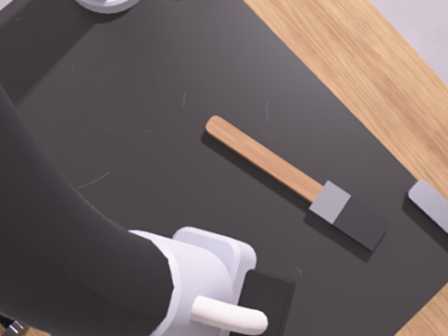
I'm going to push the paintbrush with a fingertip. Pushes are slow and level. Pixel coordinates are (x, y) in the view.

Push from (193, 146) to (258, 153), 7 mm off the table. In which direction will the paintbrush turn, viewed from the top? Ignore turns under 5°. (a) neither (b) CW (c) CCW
b
